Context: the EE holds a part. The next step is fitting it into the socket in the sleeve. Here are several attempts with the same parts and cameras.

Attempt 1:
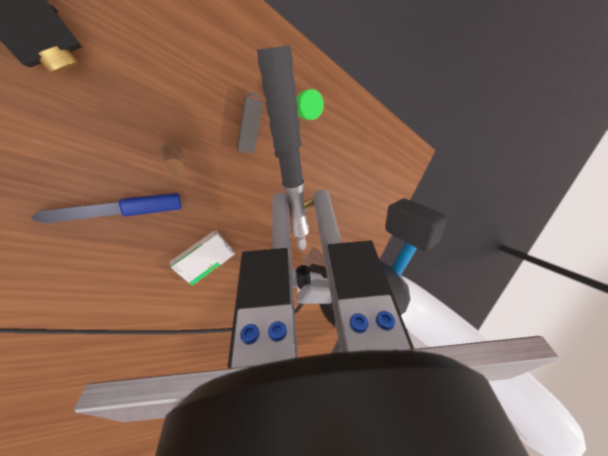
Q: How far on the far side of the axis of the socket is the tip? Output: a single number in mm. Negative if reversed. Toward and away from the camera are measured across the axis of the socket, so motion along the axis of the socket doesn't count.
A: -6.1

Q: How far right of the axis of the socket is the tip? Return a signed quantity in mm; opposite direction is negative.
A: +0.4

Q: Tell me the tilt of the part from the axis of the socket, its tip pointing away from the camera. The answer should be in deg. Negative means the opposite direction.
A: -1
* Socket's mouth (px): (303, 270)

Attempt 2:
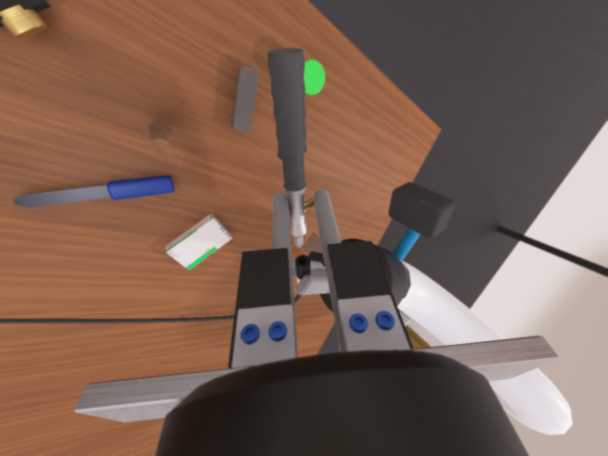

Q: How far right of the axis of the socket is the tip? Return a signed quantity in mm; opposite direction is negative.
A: -1.9

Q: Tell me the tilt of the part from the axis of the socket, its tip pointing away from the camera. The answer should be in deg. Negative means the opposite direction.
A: 0
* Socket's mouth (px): (302, 260)

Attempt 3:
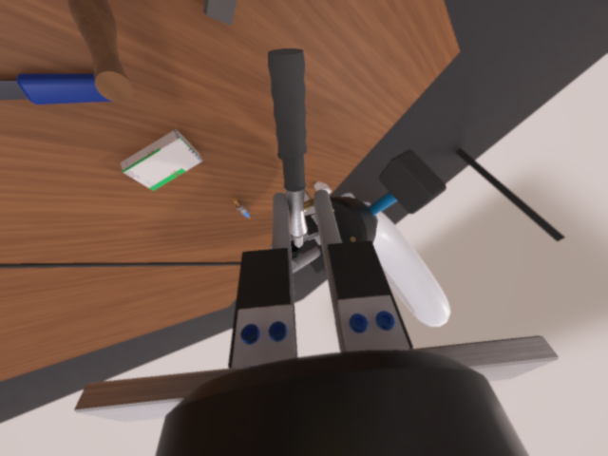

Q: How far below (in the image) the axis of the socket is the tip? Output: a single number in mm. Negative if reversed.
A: +1.4

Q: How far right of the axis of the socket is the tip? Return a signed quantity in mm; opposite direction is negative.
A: +1.2

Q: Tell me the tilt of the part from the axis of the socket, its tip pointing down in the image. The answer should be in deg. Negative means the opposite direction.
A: +26
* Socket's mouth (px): (294, 247)

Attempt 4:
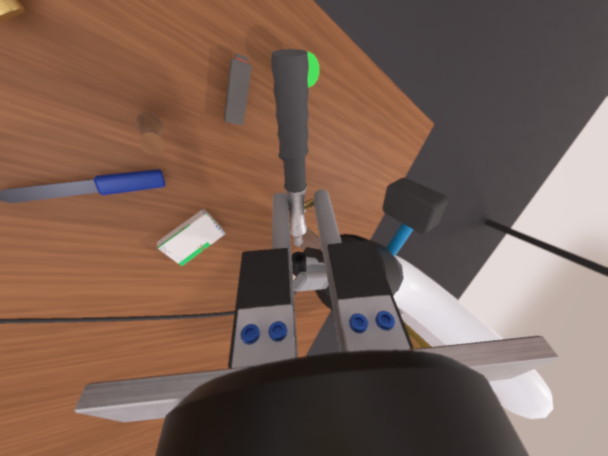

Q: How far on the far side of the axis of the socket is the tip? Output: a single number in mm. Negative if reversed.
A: -0.1

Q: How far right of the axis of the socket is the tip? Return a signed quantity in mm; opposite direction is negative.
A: 0.0

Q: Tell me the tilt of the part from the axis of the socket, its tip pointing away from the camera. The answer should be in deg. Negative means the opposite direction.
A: 0
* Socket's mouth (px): (298, 257)
